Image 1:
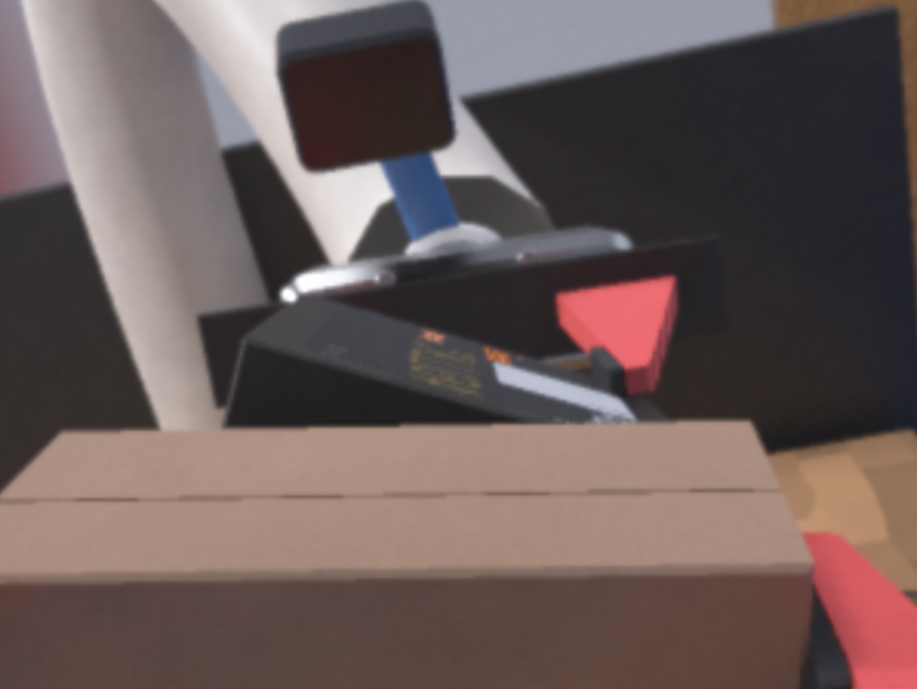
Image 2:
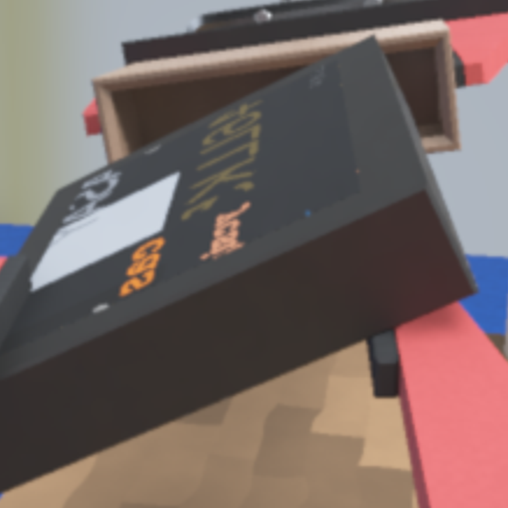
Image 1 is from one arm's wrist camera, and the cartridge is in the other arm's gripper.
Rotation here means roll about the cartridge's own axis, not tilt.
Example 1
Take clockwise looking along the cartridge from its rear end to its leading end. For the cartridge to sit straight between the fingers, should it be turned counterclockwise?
No

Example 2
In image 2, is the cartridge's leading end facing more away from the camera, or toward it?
Away
